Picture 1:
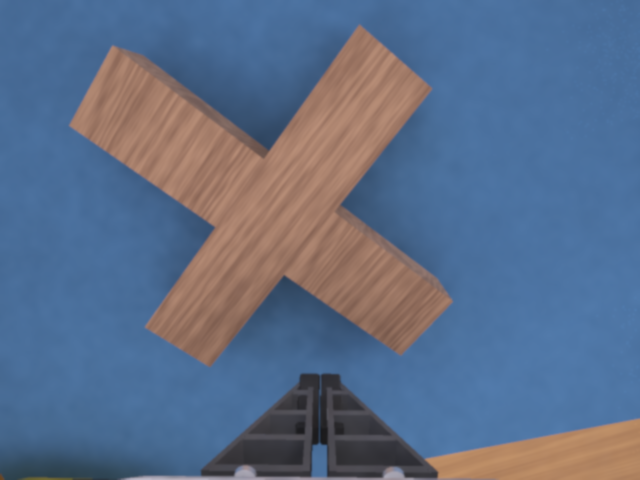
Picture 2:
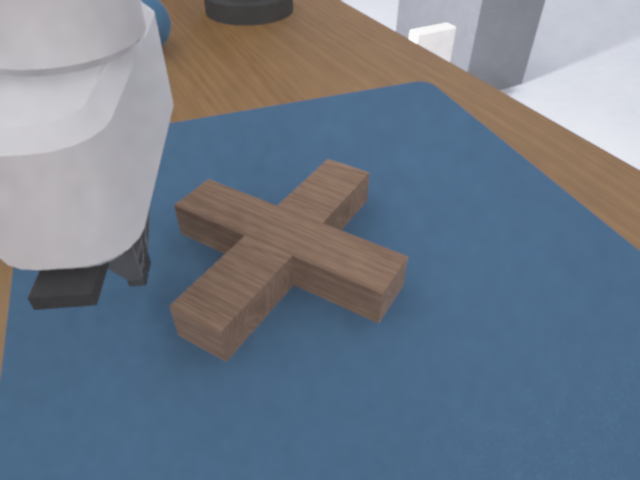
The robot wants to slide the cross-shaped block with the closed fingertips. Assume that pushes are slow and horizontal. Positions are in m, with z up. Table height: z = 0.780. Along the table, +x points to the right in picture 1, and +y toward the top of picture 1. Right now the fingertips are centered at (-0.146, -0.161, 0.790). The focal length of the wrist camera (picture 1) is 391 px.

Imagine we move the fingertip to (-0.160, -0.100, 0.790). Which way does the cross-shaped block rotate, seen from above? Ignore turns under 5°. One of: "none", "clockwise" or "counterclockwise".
none

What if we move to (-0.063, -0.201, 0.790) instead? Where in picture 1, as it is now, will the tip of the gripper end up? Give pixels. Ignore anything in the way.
(526, 465)
